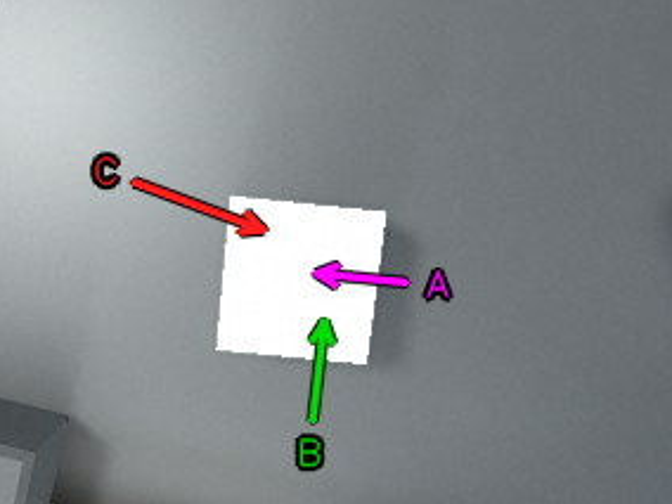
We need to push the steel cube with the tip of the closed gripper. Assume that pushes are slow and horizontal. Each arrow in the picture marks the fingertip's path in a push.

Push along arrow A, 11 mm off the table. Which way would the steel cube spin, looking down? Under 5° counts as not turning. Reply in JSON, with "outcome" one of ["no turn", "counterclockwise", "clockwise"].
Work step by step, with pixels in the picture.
The push goes from (405, 282) to (317, 273).
In the picture, it goes mostly left.
The center of mass is at (296, 274).
The push's line passes through the center of mass.
Pushing left, through the center of mass, slides it with almost no turn.
Answer: {"outcome": "no turn"}
